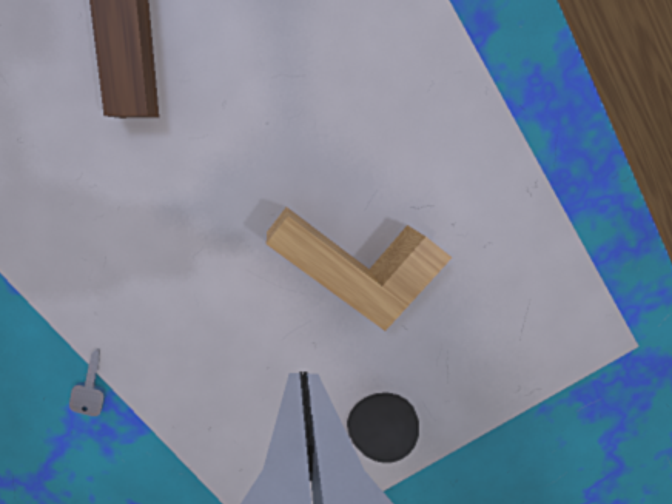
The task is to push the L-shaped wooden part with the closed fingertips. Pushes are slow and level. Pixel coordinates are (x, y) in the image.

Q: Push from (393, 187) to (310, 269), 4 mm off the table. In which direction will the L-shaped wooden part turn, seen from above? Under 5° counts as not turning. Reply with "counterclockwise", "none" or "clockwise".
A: counterclockwise
